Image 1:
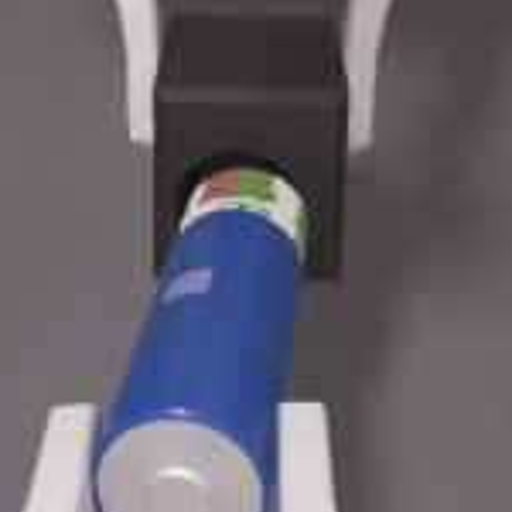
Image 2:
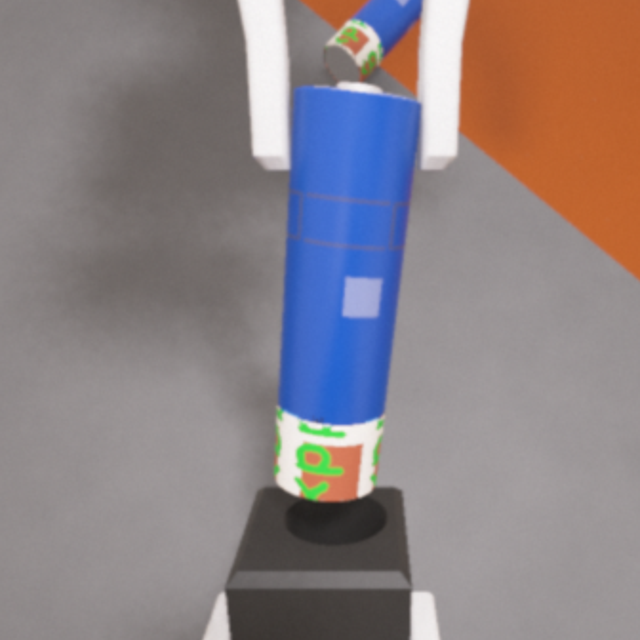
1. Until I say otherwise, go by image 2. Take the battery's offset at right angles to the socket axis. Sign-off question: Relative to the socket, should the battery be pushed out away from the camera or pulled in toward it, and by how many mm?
Out away from the camera, 1.6 mm

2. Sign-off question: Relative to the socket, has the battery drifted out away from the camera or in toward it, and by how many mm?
In toward the camera, 1.6 mm

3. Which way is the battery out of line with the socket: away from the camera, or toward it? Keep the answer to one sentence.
It is out of line toward the camera.

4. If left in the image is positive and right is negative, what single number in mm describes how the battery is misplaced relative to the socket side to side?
+1.9 mm

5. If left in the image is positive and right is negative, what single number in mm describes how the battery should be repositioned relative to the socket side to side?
-1.9 mm

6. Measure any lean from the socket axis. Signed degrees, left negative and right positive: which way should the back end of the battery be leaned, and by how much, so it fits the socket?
-6°
